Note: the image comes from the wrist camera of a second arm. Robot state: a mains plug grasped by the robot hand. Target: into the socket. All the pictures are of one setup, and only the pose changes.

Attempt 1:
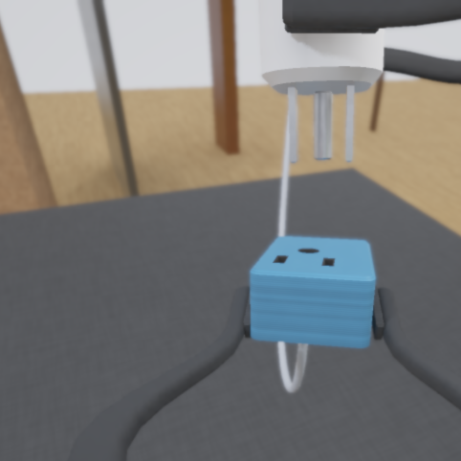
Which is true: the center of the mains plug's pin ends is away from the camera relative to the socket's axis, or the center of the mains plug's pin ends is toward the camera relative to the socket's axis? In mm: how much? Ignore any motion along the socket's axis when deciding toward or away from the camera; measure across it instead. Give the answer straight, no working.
Toward, 4.8 mm
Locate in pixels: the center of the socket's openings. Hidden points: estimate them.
(306, 255)
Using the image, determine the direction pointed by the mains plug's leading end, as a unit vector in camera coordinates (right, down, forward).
[0.02, 0.94, 0.34]
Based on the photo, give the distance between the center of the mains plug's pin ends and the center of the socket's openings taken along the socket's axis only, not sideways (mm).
25.4 mm

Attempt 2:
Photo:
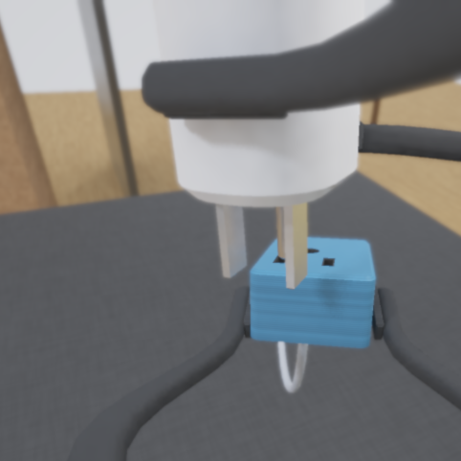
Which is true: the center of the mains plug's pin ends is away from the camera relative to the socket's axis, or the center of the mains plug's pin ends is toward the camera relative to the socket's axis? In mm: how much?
Toward, 33.4 mm
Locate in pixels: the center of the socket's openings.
(306, 255)
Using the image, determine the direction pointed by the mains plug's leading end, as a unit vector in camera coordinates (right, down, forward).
[0.02, 0.90, 0.44]
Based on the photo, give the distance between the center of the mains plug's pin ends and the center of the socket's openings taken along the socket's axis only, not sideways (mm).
6.3 mm

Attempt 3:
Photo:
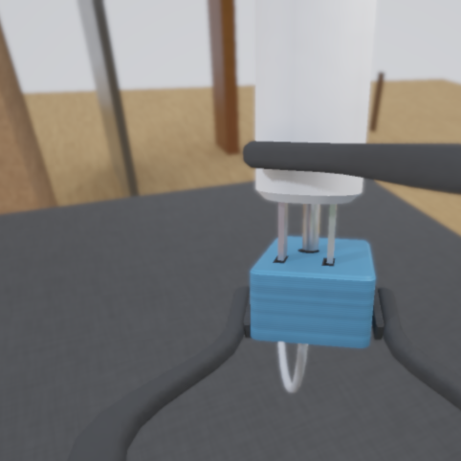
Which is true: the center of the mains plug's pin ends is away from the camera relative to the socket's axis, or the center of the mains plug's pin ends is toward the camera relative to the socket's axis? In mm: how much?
Toward, 0.1 mm
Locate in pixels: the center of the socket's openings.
(306, 255)
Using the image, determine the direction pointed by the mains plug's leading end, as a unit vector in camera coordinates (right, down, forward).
[-0.03, 0.94, 0.33]
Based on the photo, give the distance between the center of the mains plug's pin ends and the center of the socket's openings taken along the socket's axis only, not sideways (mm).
0.2 mm

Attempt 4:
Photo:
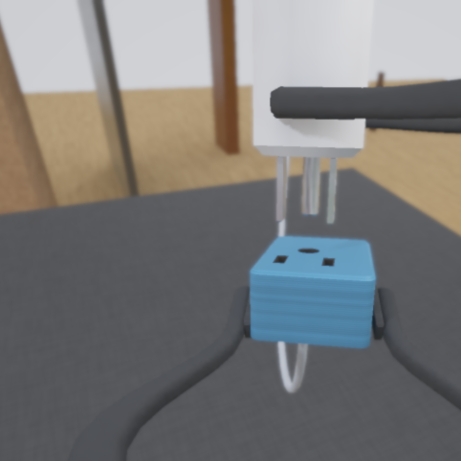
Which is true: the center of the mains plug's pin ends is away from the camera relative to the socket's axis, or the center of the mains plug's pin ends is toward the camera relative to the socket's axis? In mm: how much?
0.0 mm
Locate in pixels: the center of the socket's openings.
(306, 255)
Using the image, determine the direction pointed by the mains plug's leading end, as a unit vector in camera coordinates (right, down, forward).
[-0.03, 0.95, 0.33]
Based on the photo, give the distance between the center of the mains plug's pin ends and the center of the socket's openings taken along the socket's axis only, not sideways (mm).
10.4 mm

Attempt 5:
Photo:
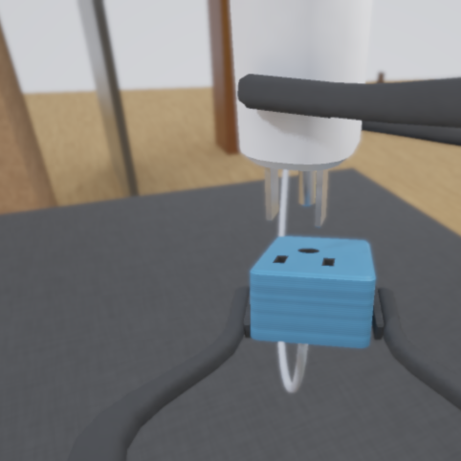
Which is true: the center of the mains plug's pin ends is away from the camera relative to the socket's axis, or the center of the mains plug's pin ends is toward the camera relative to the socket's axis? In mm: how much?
Away, 0.1 mm
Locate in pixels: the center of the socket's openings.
(306, 255)
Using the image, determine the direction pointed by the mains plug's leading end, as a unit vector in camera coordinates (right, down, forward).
[-0.01, 0.83, 0.56]
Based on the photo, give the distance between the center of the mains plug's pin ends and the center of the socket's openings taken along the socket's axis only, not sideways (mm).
12.0 mm
